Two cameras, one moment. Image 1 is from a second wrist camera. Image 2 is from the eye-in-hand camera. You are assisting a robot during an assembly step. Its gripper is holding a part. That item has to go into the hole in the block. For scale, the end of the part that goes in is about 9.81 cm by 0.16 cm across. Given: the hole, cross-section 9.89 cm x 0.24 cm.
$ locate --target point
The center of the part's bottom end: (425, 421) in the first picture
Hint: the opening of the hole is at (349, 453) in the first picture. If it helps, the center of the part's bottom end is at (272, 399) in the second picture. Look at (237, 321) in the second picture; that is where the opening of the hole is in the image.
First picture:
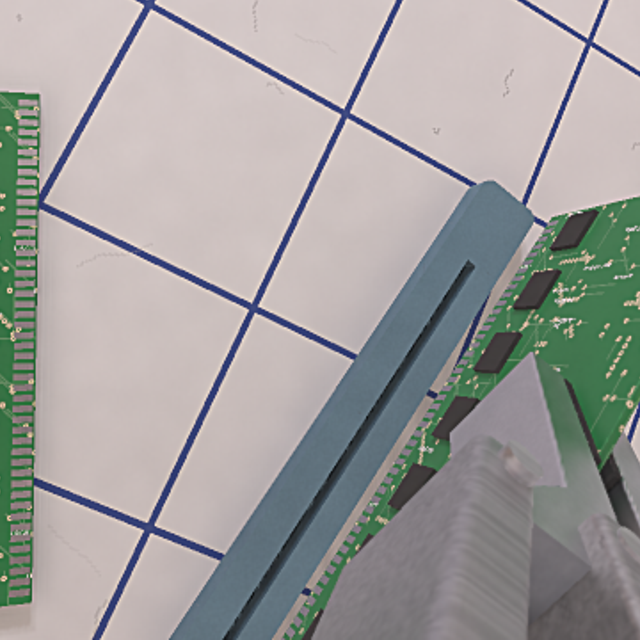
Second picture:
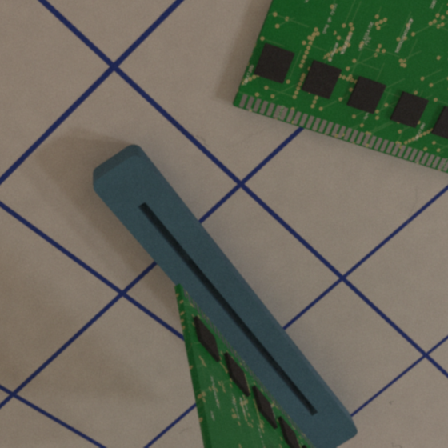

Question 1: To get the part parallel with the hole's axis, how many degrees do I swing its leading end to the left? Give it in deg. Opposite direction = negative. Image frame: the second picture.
1
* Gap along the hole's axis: 25.3 mm
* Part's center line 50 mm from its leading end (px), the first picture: (571, 447)
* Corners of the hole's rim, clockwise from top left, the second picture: (141, 211), (148, 206), (315, 409), (309, 413)

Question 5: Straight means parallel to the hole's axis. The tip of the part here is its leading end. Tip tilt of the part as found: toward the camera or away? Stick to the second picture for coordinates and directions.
As found, the tip is tilted 2° toward the camera.

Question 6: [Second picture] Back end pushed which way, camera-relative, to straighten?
Toward the camera.
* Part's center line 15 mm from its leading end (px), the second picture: (285, 439)

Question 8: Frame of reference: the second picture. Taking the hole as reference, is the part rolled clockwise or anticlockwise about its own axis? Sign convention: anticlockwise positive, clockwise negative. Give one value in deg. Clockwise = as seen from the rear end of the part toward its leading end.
-1
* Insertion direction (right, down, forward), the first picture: [-0.34, 0.12, 0.93]
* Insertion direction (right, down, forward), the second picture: [-0.21, -0.46, 0.86]

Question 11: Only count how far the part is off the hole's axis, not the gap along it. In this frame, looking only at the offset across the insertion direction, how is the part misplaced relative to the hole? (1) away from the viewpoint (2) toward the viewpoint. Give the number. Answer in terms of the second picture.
1
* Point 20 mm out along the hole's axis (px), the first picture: (381, 464)
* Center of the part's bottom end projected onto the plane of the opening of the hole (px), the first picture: (380, 411)
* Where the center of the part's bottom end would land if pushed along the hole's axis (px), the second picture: (253, 344)
